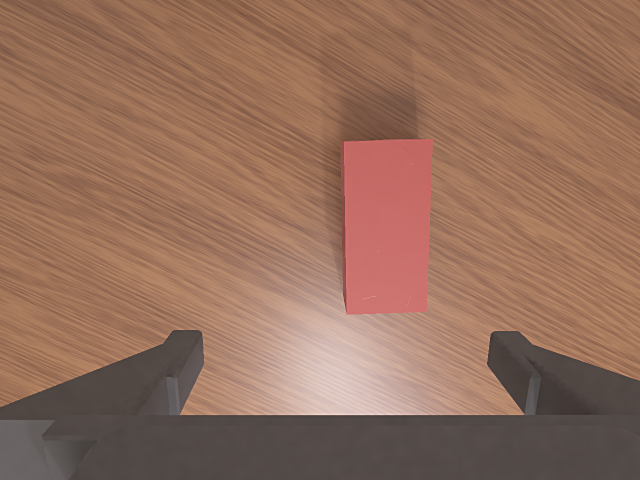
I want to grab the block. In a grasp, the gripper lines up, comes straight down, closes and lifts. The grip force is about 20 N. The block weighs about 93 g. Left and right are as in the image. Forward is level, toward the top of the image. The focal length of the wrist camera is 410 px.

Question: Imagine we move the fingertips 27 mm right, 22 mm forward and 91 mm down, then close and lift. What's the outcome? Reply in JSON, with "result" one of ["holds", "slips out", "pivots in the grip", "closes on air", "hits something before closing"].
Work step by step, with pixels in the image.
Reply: Open fingertips: [304, 213] and [471, 214]
Their height above the table: 30 mm
Way in: clear.
Between the pads: nothing. They close 2 mm short of it.
Answer: {"result": "closes on air"}

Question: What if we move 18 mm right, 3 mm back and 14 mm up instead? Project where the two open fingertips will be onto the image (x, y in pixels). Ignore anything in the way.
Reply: [260, 387] and [577, 387]
